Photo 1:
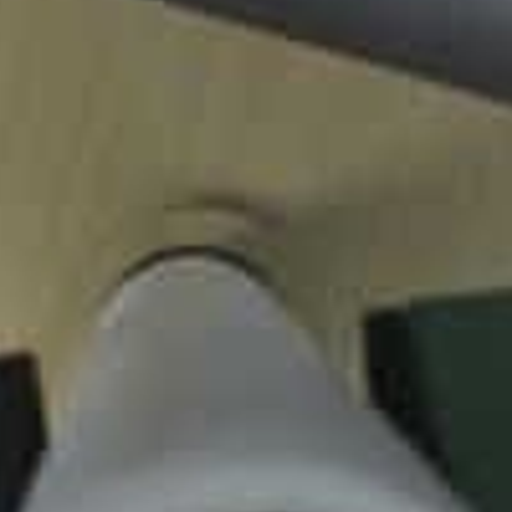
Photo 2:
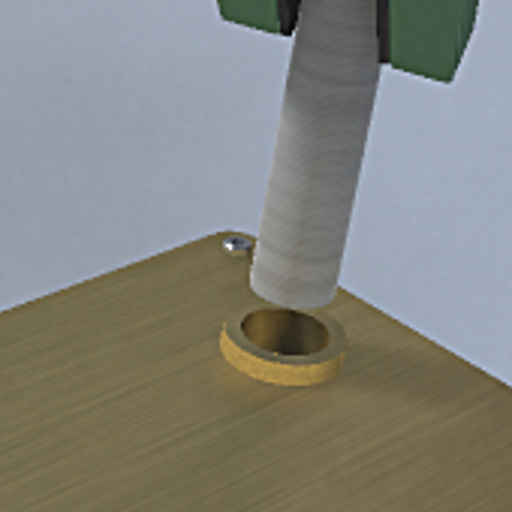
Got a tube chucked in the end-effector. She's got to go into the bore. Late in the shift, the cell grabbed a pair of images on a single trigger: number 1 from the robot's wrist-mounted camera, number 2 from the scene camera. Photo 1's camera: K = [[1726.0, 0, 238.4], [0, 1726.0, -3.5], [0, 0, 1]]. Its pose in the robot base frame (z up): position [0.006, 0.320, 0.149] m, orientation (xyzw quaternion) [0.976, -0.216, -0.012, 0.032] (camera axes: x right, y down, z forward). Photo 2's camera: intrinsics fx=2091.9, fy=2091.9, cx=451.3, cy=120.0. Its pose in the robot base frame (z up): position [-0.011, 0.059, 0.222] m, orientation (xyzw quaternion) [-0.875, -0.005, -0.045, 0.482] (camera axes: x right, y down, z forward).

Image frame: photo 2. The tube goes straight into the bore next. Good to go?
Yes. It's lined up and straight, so slide it straight in.
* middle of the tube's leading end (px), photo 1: (191, 356)
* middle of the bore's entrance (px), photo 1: (193, 342)
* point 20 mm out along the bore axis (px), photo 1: (198, 378)
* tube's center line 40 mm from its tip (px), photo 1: (212, 465)
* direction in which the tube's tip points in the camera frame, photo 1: [-0.05, 0.10, 0.99]
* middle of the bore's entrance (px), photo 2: (285, 331)
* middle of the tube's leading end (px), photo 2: (292, 286)
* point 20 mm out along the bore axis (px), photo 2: (309, 208)
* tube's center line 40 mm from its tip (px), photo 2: (343, 27)
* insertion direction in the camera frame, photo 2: [-0.19, 0.89, 0.41]
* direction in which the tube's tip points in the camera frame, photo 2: [-0.20, 0.89, 0.41]
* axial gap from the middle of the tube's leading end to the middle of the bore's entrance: 7.5 mm
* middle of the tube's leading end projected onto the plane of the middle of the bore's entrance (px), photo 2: (284, 331)
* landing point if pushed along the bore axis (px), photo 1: (190, 344)
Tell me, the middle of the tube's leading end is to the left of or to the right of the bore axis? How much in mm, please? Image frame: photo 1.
left, 0.2 mm
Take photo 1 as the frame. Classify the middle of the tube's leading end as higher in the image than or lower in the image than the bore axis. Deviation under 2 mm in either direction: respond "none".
none
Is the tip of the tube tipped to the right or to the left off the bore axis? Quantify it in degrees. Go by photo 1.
0°
